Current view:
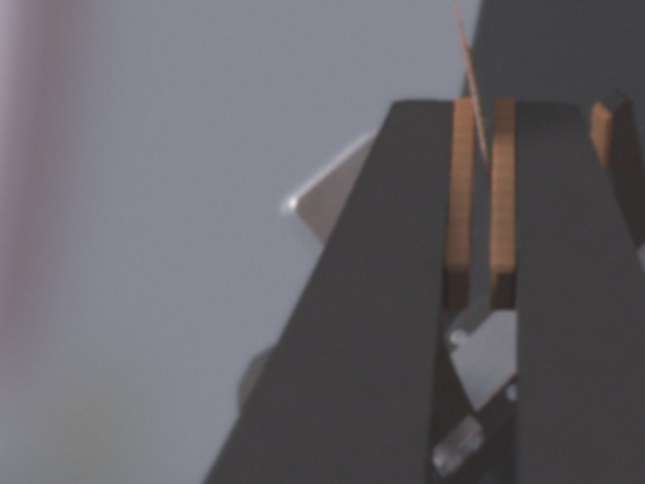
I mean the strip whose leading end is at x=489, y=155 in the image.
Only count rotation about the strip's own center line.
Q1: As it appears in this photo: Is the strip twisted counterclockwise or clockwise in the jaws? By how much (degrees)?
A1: counterclockwise, 12.2°

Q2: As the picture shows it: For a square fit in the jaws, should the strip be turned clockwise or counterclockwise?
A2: clockwise

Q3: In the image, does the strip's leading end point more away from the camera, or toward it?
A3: away
